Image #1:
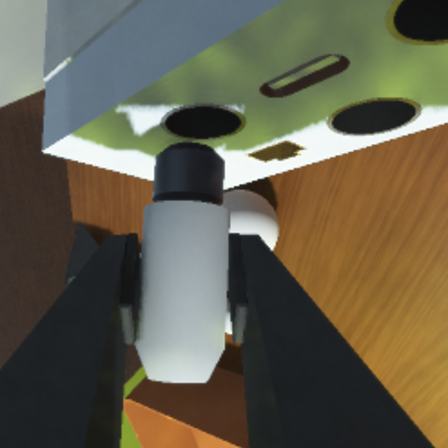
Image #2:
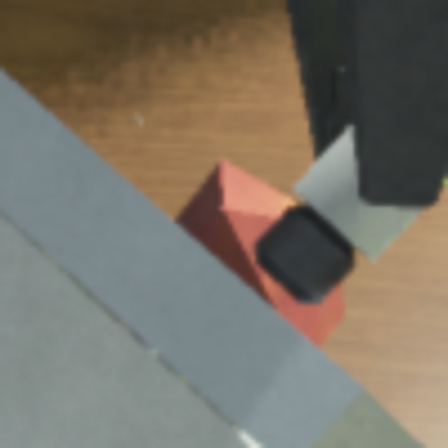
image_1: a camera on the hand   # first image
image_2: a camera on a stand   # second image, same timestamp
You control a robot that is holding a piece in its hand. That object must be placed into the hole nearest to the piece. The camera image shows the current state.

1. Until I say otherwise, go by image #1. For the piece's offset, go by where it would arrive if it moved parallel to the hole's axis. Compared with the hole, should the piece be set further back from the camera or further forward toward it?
Further forward
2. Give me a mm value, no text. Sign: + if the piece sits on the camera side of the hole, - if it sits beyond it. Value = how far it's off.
-5.3
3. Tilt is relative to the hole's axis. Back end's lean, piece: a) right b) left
b
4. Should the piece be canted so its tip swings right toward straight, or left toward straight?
Left
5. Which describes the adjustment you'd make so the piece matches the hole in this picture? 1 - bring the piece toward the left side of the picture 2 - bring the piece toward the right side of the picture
2
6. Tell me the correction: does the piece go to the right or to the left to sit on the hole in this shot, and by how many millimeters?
To the right, 2.7 millimeters
